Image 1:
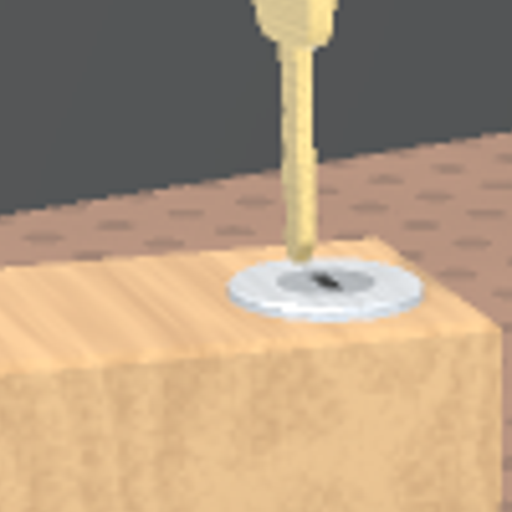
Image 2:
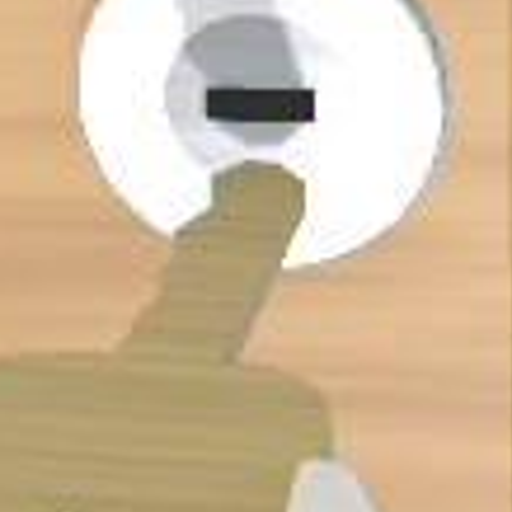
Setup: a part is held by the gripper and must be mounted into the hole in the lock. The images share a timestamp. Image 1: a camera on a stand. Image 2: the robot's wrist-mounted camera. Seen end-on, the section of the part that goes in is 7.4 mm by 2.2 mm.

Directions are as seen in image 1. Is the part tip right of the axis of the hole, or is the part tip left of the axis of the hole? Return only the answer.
Left

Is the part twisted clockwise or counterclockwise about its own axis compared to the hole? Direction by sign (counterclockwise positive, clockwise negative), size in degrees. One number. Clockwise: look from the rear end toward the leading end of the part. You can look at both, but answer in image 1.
0.0

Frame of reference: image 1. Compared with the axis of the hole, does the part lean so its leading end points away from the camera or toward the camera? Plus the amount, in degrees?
Toward, 5.1°

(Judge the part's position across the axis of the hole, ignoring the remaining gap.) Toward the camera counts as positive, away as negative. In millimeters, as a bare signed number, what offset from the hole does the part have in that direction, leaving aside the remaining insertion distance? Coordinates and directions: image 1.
1.7

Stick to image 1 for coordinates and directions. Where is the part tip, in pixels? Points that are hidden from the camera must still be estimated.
(299, 261)

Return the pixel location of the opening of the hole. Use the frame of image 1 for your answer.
(326, 282)

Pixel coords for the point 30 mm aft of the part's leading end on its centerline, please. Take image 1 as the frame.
(293, 37)

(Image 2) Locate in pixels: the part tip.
(262, 175)

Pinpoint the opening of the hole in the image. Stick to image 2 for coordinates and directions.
(259, 104)

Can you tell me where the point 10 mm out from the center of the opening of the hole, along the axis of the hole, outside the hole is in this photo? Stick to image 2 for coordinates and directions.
(240, 165)

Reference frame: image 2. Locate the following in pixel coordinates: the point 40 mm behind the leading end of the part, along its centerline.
(108, 473)

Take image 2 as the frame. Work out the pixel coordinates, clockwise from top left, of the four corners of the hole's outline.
(203, 86), (313, 89), (315, 122), (205, 120)

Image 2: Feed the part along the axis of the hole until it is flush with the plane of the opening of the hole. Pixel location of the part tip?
(268, 155)

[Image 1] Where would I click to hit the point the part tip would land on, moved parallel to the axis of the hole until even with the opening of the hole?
(299, 285)

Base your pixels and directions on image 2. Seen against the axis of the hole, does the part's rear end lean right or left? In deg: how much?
Left, 5.1°

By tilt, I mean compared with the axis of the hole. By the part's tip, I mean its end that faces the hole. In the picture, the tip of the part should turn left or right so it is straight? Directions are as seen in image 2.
left
